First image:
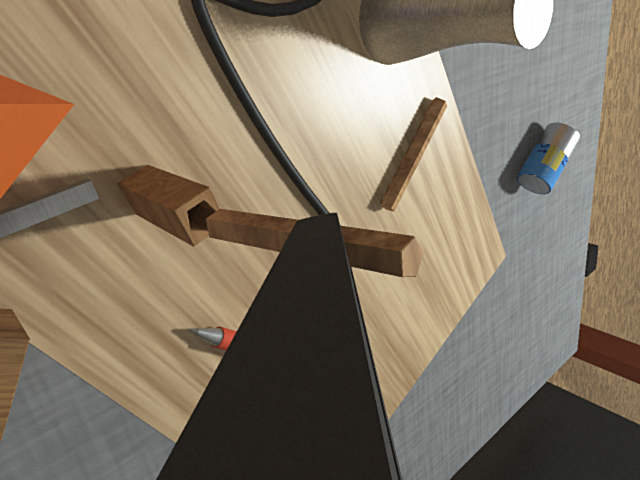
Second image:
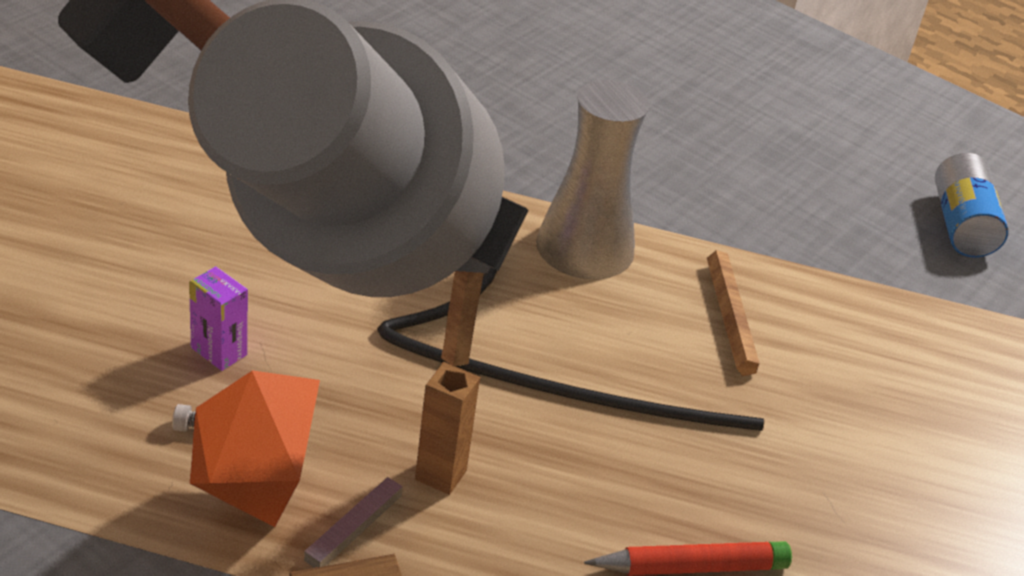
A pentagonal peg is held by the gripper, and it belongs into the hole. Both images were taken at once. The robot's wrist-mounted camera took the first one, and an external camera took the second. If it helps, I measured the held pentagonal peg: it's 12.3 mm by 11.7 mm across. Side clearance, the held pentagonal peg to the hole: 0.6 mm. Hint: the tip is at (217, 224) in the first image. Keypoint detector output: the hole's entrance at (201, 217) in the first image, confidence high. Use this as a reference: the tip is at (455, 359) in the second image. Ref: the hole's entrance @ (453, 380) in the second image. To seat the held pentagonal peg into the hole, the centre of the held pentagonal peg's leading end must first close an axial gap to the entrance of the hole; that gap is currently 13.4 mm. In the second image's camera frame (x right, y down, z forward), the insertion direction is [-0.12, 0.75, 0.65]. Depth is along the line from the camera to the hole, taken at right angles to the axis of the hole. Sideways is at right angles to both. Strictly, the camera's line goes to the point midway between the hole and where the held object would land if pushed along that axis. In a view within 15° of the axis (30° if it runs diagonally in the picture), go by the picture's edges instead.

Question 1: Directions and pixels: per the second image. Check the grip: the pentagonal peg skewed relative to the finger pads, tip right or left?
right
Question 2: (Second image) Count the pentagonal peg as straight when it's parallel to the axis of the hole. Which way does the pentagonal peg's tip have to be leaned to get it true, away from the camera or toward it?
Away
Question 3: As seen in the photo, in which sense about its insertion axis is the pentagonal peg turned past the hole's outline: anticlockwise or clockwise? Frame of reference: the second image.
clockwise
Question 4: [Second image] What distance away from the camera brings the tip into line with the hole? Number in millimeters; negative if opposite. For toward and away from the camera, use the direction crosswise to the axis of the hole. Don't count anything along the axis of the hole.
0.0
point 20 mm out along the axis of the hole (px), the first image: (226, 228)
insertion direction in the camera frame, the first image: [-0.64, -0.25, 0.72]
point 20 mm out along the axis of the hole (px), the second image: (457, 348)
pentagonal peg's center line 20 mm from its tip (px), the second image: (461, 321)
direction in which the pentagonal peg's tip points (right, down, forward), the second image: [-0.15, 0.84, 0.52]
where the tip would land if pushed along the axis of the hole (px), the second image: (452, 380)
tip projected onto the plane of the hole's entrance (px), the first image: (201, 217)
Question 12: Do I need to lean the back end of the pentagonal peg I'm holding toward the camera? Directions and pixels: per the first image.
Yes.
